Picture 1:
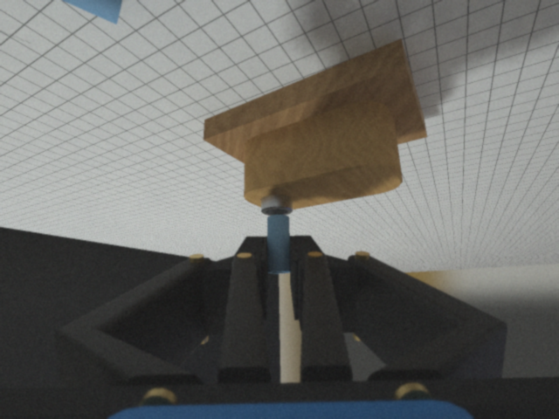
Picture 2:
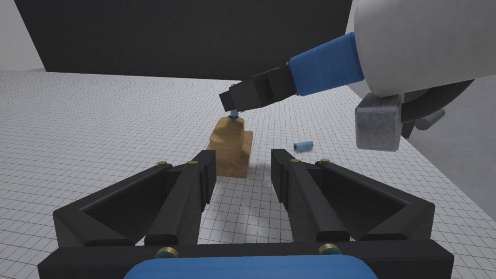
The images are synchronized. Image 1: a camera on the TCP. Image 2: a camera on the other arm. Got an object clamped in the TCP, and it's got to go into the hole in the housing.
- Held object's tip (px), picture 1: (278, 217)
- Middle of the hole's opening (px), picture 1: (276, 212)
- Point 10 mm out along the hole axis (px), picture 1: (277, 233)
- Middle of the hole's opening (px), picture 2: (233, 116)
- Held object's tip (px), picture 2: (234, 114)
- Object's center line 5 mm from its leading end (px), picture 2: (234, 111)
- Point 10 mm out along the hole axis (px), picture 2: (232, 109)
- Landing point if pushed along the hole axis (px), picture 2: (234, 117)
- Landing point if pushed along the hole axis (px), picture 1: (278, 210)
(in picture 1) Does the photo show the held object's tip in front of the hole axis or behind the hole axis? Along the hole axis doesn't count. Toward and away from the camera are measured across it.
In front
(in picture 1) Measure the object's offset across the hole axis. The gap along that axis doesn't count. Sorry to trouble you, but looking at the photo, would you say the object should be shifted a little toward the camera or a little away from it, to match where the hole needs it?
away
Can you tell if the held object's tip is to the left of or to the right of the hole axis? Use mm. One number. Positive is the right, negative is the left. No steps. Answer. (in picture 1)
0.5
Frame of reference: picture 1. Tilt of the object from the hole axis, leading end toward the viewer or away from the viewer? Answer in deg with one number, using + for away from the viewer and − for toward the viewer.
0.0
